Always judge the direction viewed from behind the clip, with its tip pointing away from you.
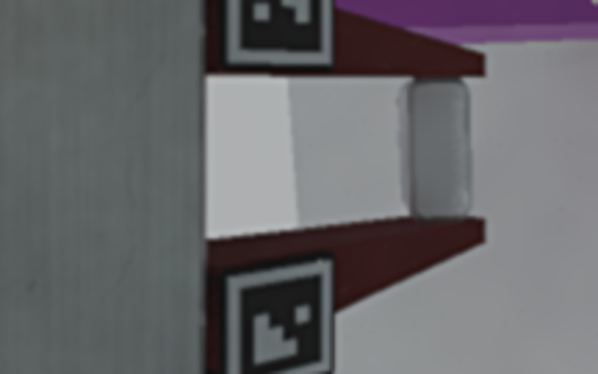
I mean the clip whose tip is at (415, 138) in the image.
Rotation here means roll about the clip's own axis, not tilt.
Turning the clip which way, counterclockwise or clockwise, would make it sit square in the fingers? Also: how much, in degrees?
clockwise, 1°
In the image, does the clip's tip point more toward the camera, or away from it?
away
